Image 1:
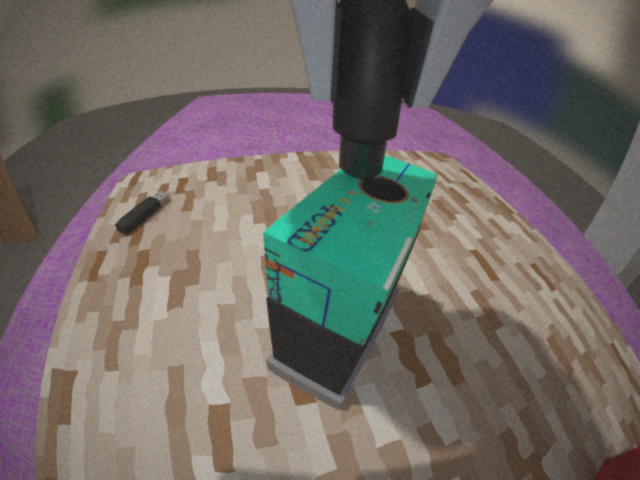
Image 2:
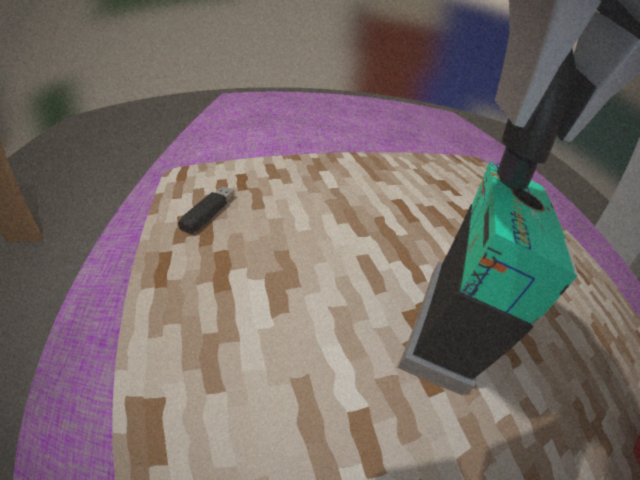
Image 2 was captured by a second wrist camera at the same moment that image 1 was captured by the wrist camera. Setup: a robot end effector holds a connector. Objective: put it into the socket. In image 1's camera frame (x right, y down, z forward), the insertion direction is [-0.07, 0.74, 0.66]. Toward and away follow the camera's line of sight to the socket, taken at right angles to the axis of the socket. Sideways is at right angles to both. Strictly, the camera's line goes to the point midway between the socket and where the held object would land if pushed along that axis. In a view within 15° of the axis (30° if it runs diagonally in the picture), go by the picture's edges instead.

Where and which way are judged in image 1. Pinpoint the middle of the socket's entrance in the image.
(383, 188)

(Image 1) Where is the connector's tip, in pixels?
(360, 171)

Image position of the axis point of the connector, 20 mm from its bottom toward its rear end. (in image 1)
(366, 108)

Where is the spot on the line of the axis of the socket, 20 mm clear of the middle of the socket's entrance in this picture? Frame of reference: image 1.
(398, 124)

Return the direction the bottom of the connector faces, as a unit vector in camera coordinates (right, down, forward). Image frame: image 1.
[-0.01, 0.71, 0.70]

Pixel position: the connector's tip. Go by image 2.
(510, 183)

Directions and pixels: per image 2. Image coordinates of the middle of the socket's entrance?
(528, 199)

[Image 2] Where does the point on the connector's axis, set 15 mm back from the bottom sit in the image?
(525, 147)

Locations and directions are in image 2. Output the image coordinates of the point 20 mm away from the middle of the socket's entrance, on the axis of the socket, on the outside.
(550, 151)

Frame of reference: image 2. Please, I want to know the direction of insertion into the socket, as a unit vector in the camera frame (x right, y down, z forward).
[-0.07, 0.74, 0.66]

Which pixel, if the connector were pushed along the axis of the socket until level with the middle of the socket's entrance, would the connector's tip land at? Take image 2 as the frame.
(508, 187)

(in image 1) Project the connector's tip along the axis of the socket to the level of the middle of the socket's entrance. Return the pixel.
(359, 177)

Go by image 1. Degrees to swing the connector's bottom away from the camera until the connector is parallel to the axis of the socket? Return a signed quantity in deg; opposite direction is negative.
-4.0

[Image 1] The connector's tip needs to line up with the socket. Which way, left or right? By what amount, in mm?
8.0 mm right

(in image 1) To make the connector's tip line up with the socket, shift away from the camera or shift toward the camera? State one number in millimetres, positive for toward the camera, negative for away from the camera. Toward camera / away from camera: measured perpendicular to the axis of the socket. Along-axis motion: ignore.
3.7

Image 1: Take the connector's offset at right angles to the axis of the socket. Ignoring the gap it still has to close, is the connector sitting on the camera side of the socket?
No
